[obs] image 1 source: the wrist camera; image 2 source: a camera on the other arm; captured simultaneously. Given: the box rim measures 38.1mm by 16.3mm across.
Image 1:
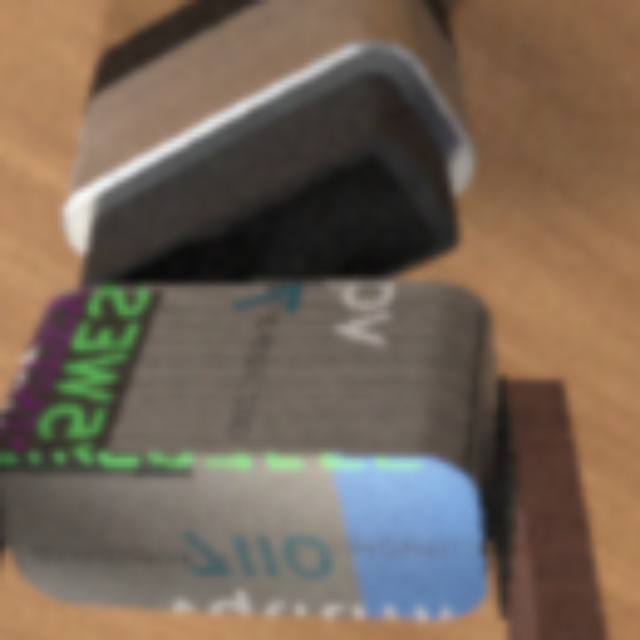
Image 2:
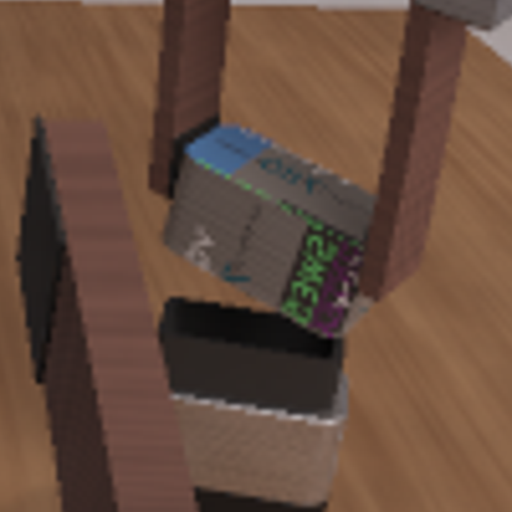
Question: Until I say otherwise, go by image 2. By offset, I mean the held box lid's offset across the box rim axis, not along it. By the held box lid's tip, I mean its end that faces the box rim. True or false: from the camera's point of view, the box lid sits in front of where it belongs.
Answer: False
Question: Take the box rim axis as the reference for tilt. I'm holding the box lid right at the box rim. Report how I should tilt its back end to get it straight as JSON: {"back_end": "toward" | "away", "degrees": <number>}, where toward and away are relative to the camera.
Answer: {"back_end": "away", "degrees": 5}
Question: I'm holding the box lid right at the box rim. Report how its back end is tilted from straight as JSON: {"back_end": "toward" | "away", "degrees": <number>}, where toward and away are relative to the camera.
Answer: {"back_end": "toward", "degrees": 5}
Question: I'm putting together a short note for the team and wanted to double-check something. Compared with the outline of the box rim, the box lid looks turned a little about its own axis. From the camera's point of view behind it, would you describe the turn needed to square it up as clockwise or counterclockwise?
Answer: Counterclockwise
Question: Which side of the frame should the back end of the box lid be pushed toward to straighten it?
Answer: Left
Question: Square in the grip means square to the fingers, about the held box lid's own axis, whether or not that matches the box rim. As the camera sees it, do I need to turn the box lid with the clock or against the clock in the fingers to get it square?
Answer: with
